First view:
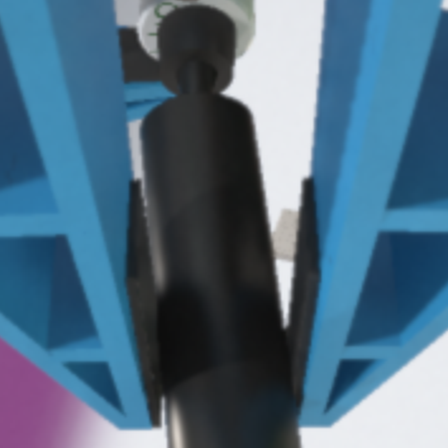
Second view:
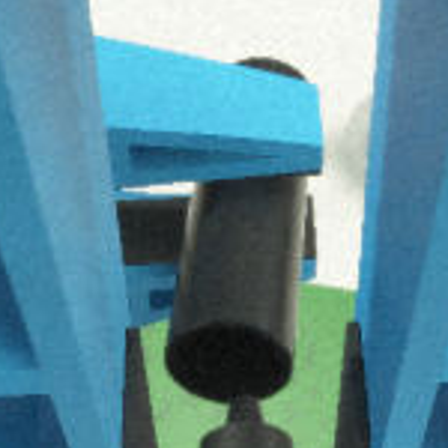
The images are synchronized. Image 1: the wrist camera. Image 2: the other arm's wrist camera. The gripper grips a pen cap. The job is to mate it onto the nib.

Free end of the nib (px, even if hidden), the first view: (196, 104)
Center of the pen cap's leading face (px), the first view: (196, 125)
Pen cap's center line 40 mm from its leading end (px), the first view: (228, 392)
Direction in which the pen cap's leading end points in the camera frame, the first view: [-0.11, -0.95, 0.30]
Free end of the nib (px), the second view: (245, 403)
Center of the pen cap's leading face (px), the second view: (228, 365)
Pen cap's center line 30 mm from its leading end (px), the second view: (247, 207)
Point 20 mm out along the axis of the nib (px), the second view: (241, 276)
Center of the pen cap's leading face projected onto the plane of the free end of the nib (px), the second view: (229, 404)
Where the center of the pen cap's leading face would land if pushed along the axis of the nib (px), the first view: (197, 95)
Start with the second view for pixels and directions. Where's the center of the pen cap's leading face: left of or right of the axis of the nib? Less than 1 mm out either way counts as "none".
Left
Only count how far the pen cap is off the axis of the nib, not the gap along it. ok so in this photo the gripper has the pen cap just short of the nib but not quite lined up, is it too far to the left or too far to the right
too far to the left
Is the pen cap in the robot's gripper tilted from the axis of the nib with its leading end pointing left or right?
Left
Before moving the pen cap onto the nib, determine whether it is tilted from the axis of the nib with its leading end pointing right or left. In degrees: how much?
Left, 5.9 degrees
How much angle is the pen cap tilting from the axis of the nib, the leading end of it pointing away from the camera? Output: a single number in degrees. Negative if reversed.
-5.6
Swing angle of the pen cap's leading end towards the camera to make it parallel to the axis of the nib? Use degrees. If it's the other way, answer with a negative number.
-5.6
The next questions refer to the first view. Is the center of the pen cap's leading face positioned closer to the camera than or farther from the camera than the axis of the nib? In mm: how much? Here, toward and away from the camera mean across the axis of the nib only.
Closer, 2 mm
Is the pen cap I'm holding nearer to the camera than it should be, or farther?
It's nearer than it should be.
